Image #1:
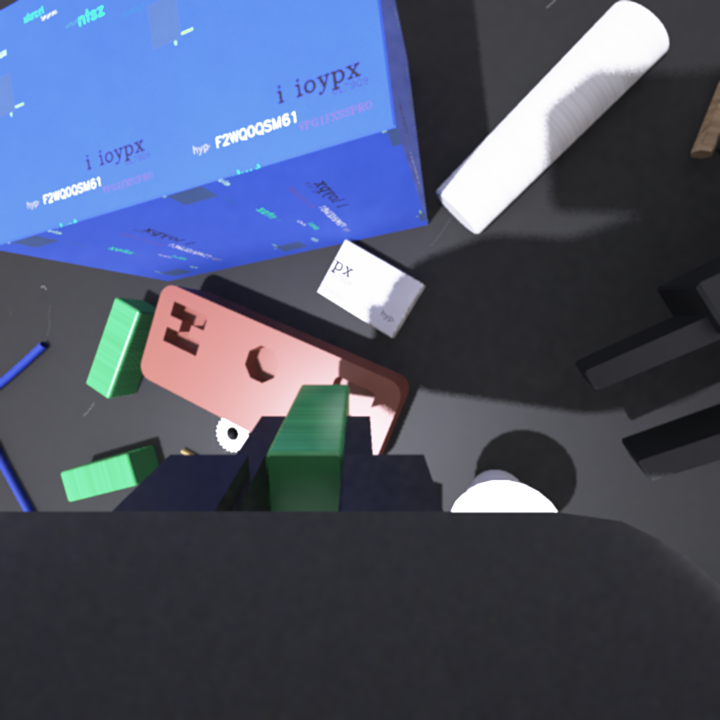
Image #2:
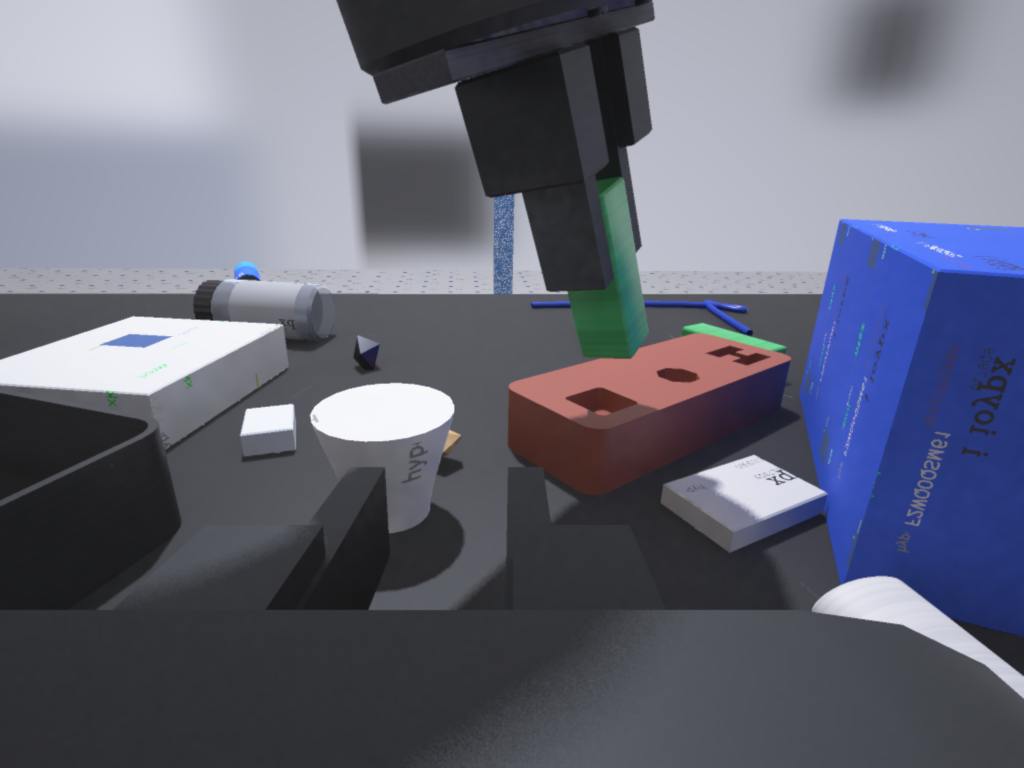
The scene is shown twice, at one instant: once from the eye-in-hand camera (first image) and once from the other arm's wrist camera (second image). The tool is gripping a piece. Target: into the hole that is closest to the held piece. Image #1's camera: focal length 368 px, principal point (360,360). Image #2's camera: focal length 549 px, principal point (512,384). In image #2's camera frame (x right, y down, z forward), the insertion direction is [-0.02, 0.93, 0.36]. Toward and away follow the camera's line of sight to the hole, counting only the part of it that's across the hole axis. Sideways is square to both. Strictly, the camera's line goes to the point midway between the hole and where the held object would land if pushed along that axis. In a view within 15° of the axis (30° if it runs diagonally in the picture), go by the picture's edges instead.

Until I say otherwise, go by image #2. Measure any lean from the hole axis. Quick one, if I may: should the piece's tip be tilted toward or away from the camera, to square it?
Toward

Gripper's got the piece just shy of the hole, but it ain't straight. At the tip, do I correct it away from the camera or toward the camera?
Toward
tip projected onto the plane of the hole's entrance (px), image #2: (610,399)

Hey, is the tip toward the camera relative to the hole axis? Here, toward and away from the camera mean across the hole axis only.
no

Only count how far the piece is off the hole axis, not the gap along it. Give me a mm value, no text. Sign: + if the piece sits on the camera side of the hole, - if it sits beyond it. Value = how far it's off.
-1.6
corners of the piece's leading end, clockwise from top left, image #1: (302,385), (347,385), (347,427), (303,427)
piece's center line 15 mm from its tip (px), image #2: (608,309)
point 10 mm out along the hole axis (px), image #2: (603,375)

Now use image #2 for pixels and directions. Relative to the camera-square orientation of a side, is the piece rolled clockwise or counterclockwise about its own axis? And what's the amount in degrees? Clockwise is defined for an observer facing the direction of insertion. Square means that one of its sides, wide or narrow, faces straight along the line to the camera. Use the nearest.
26° clockwise
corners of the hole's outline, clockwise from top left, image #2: (562,398), (600,386), (640,402), (602,416)

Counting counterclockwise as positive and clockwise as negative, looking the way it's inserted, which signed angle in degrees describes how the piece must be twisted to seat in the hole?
-20°

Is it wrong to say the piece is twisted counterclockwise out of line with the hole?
No
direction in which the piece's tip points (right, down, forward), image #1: [0.00, -0.24, 0.97]

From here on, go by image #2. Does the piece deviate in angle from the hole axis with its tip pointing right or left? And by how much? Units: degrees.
14° right

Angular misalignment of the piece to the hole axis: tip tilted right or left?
right
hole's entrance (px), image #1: (347,404)
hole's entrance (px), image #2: (601,400)
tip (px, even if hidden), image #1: (325,406)
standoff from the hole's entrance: 0.0217 m
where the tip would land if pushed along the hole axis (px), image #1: (342,398)
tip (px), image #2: (615,345)
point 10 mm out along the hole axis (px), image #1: (340,408)
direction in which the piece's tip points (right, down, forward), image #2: [0.26, 0.83, 0.48]
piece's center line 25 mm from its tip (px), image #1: (318,433)

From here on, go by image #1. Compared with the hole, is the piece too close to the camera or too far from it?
Too far

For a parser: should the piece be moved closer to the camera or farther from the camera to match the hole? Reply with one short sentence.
It should be moved closer to the camera.
